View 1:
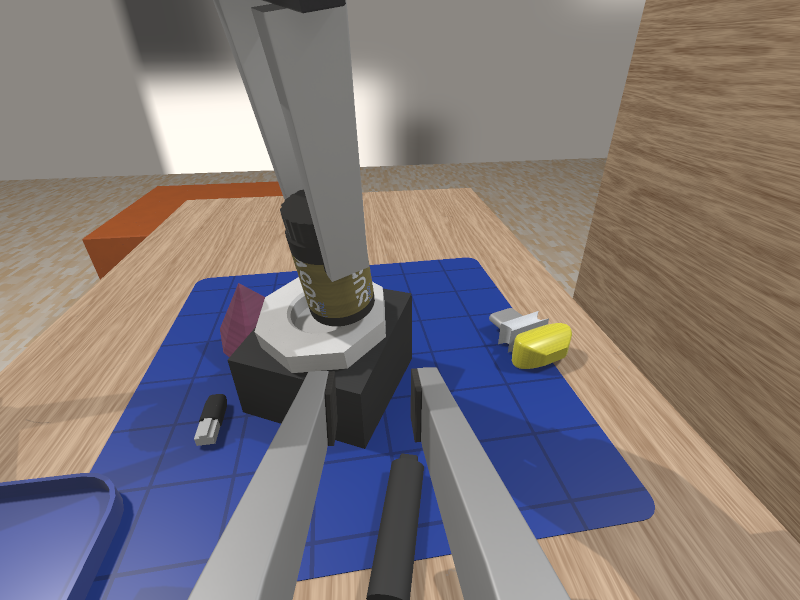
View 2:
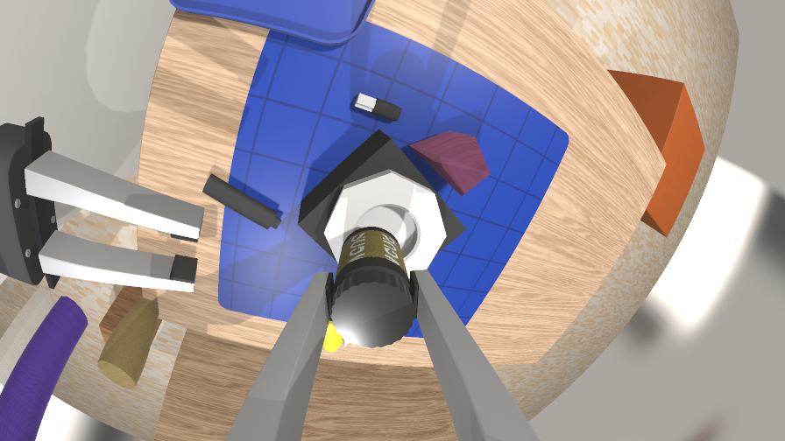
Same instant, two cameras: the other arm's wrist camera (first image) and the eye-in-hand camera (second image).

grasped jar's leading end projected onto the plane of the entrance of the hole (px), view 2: [370, 249]
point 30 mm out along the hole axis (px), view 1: [314, 271]
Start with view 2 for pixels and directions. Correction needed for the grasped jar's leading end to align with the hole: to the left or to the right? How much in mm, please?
right, 14 mm
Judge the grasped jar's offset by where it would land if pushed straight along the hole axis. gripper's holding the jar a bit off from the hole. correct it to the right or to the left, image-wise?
to the right
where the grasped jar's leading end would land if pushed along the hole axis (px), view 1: [344, 311]
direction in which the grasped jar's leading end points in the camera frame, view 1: [0.08, 0.72, 0.69]
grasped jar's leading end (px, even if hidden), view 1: [342, 304]
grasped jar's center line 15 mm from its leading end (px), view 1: [338, 287]
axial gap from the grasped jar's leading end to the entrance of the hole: 6 mm
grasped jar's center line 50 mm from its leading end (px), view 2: [372, 290]
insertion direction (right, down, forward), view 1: [0.07, 0.76, 0.65]
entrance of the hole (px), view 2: [387, 236]
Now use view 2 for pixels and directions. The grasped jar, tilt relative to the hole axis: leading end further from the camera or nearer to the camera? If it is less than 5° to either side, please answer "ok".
ok
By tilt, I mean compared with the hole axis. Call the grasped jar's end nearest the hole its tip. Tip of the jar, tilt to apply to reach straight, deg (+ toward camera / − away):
2°
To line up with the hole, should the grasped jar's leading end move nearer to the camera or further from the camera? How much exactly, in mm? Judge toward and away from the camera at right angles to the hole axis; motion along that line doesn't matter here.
nearer, 8 mm
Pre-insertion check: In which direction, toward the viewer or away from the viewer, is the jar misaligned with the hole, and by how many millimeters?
Away from the viewer, 8 mm
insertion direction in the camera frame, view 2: [-0.11, -0.34, 0.93]
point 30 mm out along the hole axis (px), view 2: [392, 255]
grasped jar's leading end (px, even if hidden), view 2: [371, 253]
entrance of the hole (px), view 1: [323, 307]
